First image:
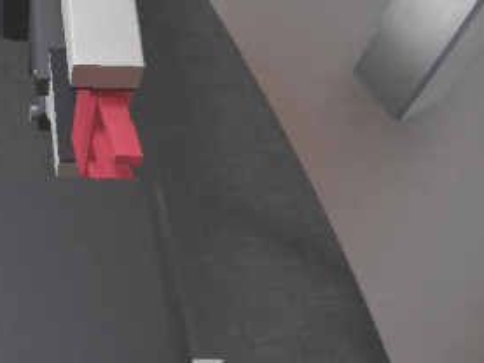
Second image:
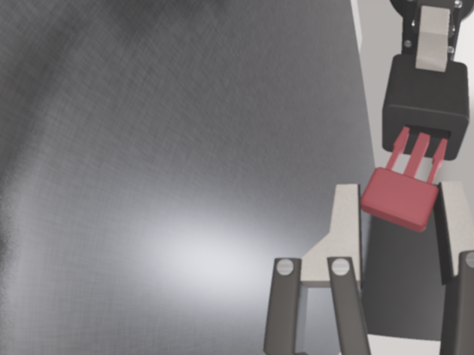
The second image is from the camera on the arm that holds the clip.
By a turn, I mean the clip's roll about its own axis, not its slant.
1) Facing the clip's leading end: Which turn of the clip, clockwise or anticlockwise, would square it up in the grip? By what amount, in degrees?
4° anticlockwise

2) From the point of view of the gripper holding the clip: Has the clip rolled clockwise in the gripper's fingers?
No
